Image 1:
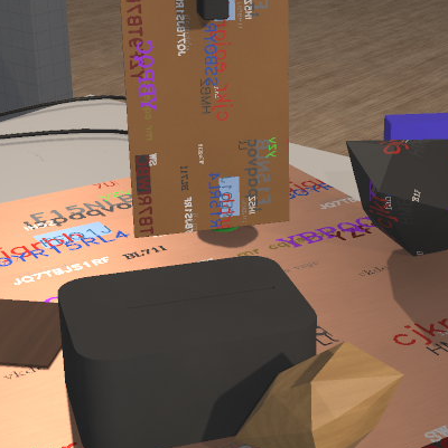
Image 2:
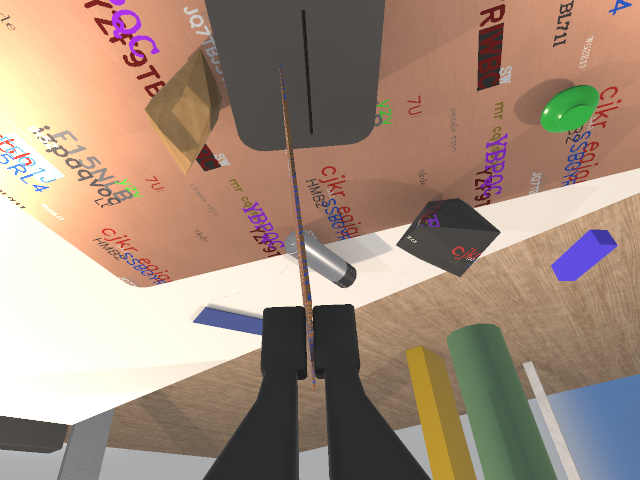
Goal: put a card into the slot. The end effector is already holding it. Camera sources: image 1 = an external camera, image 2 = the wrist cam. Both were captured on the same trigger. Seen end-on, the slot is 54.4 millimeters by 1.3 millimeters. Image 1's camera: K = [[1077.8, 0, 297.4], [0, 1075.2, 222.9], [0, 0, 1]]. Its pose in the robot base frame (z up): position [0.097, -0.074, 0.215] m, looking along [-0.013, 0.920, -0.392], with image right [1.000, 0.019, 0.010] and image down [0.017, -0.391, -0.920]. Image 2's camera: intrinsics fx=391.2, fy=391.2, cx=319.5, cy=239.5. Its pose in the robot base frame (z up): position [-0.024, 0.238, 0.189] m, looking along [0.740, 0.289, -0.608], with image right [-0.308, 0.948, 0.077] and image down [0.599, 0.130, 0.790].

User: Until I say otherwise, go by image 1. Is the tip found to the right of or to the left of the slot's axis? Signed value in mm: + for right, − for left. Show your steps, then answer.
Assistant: Tip at (213, 229), slot at (202, 297)
Gap along the axis ≈ 30.6 mm
Pushed straight in, it lands at (215, 308)
Its miss has a component of 12.9 px right
Scale that way ≈ 2.82 px/mm
Offset = 12.9 / 2.82 = 4.6 mm
Answer: 4.6
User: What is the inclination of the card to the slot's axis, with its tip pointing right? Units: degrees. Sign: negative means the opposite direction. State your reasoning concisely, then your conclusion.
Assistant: Tip at (213, 229)
50 mm back along its center line: (208, 85)
If it were straight, that would be at (210, 87)
The difference has a component of 1.5 px left
At about 3.09 px/mm, that's 1.5 / 3.09 = 0.5 mm
Its back end leans asin(0.5 / 50) = 1° that way, so its tip points right
Answer: 1
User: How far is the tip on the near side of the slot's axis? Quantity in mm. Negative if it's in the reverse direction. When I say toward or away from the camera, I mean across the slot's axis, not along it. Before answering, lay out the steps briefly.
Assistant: Image 1: tip at (213, 229), slot at (202, 297)
Image 2: tip at (286, 132), slot at (308, 80)
Let g be the gap along the axis, d the offset away from image 1's camera, and s the offset to the right in image 1
s ≈ 4.6 mm
In image 1 it looks 23.1 mm out along the axis: 0.89 g + 0.45 d = 23.1
In image 2 it looks -10.1 mm across the axis (right is positive): 0.96 d - 0.28 s = -10.1
Solving: g = 30.6 mm, d = -9.2 mm
Answer: 9.2
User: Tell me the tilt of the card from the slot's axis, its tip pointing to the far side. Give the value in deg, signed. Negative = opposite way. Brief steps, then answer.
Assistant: Tip at (213, 229)
50 mm back along its center line: (208, 85)
If it were straight, that would be at (210, 87)
The difference has a component of 1.9 px to the far side
At about 0.85 px/mm, that's 1.9 / 0.85 = 2.2 mm
Its back end leans asin(2.2 / 50) = 3° that way, so its tip points to the near side
Answer: -3
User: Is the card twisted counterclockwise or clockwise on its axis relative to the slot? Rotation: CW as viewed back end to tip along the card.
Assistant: Clockwise
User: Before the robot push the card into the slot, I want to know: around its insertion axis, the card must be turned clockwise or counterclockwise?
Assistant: Counterclockwise
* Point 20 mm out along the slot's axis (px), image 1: (200, 246)
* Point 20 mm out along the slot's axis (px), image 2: (311, 108)
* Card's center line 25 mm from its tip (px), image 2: (291, 179)
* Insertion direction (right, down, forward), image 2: [-0.08, -0.79, 0.61]
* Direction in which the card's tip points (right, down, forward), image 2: [-0.12, -0.79, 0.60]
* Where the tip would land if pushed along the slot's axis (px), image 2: (284, 87)
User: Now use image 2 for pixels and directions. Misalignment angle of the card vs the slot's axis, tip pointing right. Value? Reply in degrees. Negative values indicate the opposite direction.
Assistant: -3
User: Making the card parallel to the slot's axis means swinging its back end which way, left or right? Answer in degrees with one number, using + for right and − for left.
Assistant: -3
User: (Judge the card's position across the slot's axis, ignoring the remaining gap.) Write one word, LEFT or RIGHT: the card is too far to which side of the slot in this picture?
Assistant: LEFT
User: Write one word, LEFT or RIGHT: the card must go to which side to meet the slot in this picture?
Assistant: RIGHT
